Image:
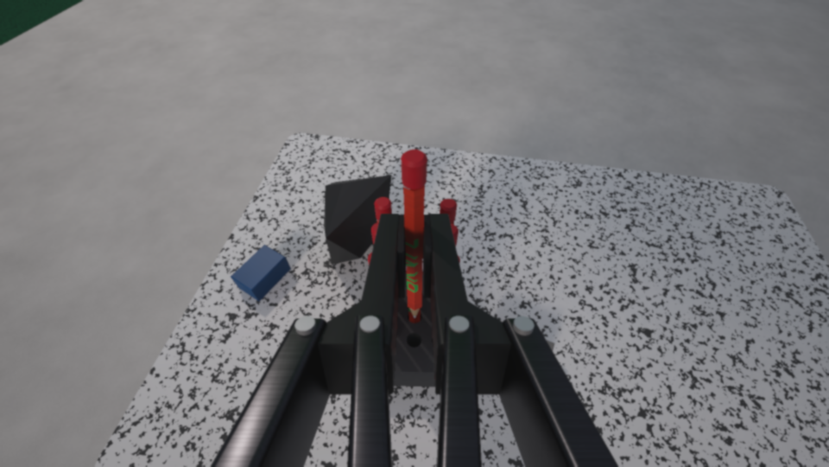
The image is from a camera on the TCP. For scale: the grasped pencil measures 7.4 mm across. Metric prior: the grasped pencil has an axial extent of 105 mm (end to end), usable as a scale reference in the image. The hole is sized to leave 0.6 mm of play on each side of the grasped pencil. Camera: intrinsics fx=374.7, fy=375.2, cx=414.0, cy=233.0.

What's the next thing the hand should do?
It's lined up and straight, so guide it straight in.
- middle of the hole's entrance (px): (414, 340)
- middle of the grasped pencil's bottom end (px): (414, 317)
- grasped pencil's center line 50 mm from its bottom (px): (414, 263)
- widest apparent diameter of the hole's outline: 15 px
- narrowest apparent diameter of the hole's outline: 15 px
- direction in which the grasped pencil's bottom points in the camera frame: [0.00, 0.60, 0.80]
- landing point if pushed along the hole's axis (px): (414, 340)
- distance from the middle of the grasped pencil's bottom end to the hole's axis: 0 mm
